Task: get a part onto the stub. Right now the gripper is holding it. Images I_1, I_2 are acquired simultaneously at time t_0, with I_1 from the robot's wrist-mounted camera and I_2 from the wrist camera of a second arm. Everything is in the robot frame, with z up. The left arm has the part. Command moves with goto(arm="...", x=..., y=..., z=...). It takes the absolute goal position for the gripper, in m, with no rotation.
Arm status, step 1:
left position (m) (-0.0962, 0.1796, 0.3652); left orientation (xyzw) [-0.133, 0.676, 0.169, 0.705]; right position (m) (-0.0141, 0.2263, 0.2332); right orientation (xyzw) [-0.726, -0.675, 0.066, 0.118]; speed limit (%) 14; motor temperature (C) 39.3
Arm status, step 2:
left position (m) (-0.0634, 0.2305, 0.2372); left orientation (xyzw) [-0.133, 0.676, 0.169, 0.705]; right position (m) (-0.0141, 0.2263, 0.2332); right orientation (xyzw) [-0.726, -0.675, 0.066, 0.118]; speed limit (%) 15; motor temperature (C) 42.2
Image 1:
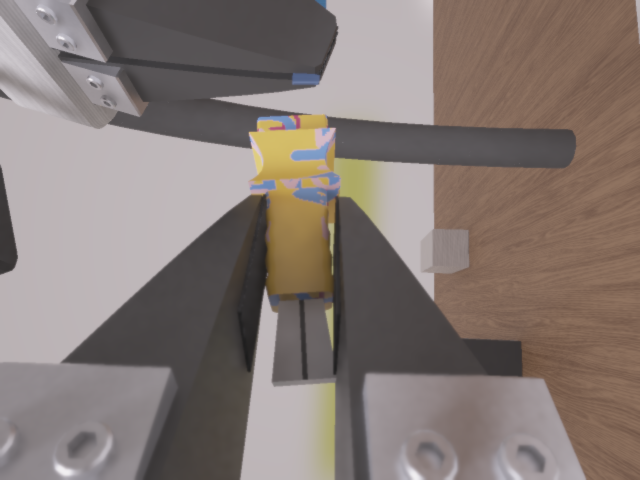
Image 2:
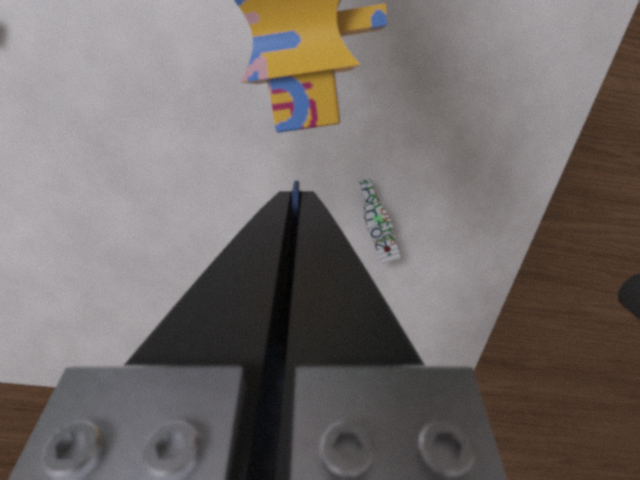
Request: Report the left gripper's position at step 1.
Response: (-0.0962, 0.1796, 0.3652)

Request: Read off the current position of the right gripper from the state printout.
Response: (-0.0141, 0.2263, 0.2332)
